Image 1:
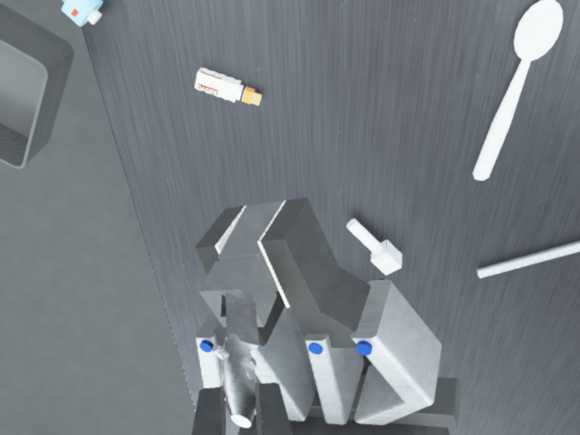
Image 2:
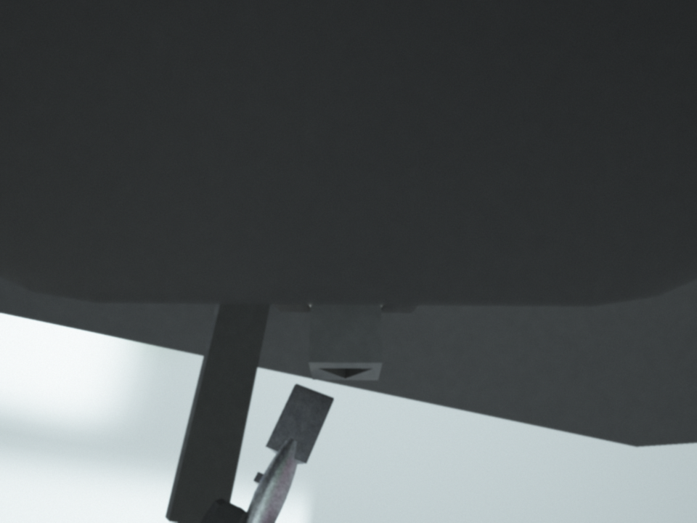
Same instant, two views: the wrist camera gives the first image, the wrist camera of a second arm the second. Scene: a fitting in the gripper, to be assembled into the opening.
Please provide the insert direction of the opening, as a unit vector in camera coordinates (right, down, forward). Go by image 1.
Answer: [0.29, -0.65, 0.70]
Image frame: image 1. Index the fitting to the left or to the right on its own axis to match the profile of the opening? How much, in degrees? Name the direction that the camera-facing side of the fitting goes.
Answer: 5° right
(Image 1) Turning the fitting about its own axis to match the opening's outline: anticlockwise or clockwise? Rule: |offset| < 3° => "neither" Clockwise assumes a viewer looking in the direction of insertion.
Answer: clockwise
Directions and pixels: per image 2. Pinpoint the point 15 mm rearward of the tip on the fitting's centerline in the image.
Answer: (283, 467)
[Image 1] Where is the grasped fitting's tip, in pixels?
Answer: (235, 303)
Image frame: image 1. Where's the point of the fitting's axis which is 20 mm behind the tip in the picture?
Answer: (239, 372)
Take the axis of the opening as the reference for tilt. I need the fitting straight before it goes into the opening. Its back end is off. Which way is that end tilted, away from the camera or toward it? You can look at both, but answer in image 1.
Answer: Toward the camera.
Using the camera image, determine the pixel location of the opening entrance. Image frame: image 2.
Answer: (345, 371)
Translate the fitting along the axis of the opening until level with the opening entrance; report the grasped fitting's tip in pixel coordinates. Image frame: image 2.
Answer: (316, 378)
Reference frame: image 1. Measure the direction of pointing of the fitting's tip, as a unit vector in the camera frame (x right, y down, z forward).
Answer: [-0.11, -0.65, 0.75]
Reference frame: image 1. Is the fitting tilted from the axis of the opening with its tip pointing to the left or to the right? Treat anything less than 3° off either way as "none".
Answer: left
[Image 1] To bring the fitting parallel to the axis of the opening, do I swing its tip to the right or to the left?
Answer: right
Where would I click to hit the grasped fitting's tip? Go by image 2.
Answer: (316, 394)
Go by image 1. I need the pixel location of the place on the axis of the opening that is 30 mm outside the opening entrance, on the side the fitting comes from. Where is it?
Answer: (183, 411)
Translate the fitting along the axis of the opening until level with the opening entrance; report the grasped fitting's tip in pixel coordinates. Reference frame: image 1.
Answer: (240, 293)
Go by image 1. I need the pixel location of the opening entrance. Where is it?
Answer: (231, 309)
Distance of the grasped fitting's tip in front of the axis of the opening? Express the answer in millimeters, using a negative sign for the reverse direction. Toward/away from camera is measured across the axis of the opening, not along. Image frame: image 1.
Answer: 8.3
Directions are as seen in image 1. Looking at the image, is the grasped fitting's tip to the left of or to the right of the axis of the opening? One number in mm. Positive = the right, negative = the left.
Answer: 0.3
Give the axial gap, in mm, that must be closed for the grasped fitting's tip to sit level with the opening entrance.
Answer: 3.3 mm
